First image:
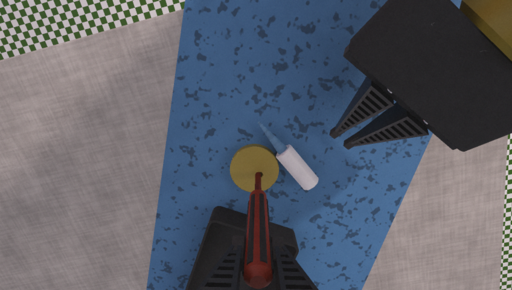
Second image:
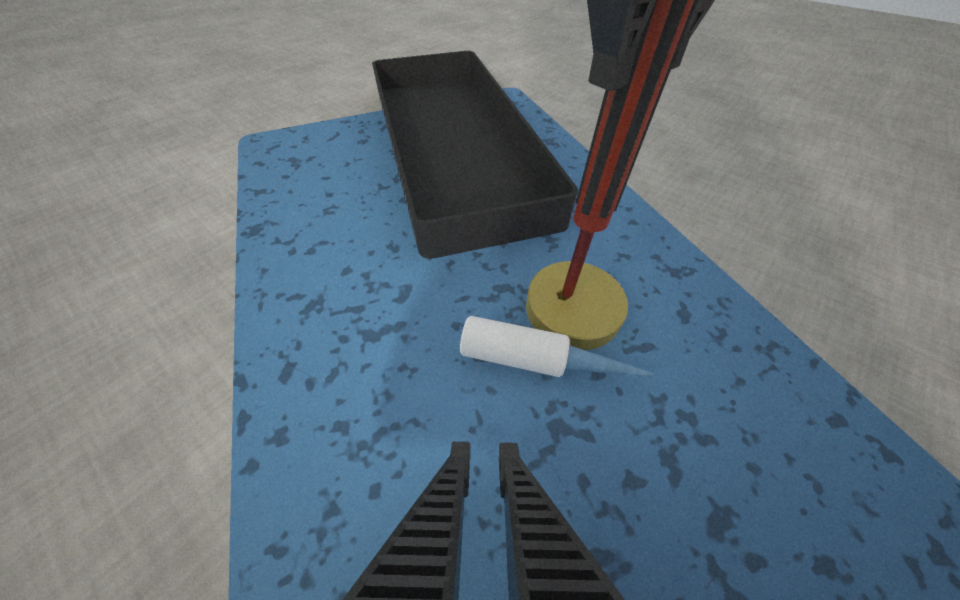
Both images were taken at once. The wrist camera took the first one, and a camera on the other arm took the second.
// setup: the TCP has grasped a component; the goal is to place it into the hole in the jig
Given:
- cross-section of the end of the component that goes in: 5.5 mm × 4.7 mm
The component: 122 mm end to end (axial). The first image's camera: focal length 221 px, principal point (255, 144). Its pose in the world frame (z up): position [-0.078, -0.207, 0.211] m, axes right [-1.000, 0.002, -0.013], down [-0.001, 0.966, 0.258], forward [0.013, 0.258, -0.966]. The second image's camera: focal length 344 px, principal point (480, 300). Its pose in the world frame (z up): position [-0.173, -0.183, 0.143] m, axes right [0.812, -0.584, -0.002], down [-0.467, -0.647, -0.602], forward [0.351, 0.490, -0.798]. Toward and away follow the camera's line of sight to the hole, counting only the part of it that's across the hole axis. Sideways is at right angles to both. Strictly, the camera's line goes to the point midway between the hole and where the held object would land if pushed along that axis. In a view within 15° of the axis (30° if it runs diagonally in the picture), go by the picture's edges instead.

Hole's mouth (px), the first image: (259, 174)
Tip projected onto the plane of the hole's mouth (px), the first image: (258, 174)
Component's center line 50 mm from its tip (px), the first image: (258, 199)
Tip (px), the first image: (258, 174)
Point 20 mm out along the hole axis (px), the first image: (260, 183)
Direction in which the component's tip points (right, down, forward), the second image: [0.00, 0.60, 0.80]

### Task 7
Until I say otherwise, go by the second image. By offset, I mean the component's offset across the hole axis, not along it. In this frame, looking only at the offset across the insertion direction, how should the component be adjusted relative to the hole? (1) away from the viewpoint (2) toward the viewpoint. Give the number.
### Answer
2

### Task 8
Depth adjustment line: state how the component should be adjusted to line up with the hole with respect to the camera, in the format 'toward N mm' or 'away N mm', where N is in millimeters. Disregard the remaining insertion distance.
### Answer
toward 1.1 mm
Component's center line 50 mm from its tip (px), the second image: (593, 211)
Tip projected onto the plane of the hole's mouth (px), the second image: (566, 294)
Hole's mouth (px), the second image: (563, 295)
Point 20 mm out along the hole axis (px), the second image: (571, 267)
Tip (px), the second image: (566, 294)

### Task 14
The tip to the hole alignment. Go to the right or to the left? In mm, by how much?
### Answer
Left, 1.6 mm

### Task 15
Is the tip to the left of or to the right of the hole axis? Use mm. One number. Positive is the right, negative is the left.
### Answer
1.6
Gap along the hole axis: 0.1 mm
